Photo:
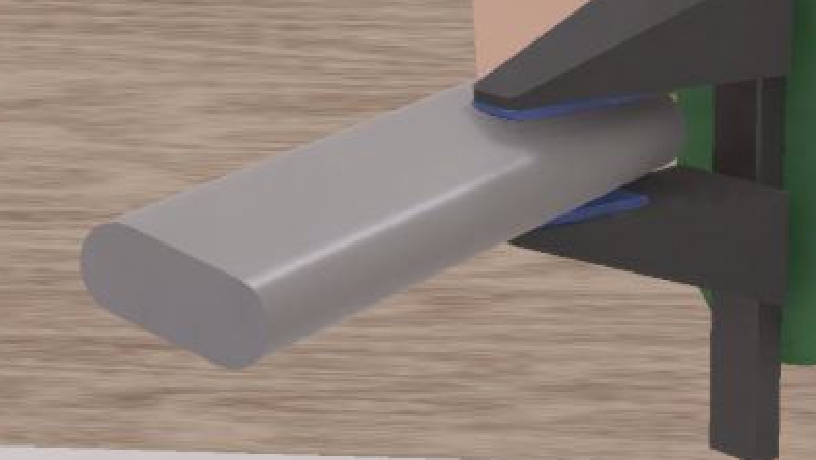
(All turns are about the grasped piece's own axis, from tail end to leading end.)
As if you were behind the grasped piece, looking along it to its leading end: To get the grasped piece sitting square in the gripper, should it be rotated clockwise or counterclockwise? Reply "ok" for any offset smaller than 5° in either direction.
clockwise
